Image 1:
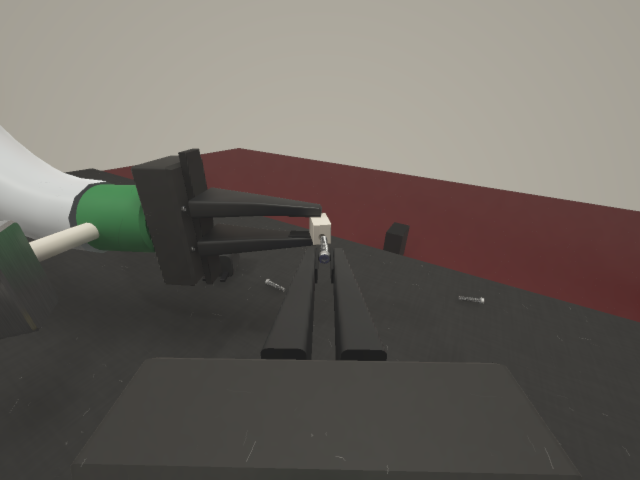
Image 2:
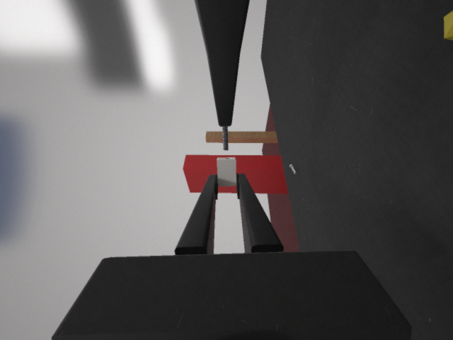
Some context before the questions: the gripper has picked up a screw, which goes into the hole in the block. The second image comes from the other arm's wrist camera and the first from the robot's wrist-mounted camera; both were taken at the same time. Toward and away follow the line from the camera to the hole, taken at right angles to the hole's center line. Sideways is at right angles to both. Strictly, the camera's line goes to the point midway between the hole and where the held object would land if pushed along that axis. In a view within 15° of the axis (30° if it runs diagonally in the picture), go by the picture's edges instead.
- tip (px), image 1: (323, 238)
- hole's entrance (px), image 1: (321, 237)
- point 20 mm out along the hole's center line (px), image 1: (327, 249)
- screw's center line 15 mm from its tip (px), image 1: (324, 248)
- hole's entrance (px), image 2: (228, 158)
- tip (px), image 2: (225, 149)
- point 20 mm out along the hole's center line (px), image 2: (227, 135)
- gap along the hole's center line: 0.0076 m
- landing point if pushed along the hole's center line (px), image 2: (226, 158)
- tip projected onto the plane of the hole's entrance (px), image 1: (321, 234)
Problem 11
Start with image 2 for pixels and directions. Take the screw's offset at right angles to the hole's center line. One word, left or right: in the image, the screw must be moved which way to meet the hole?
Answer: right
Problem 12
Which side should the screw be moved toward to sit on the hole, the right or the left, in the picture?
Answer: right
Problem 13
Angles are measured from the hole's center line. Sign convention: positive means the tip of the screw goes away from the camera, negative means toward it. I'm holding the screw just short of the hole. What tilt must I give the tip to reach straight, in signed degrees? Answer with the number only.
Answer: -9.6
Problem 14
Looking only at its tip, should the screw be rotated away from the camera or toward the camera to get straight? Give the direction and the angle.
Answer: Toward the camera, 9.6°
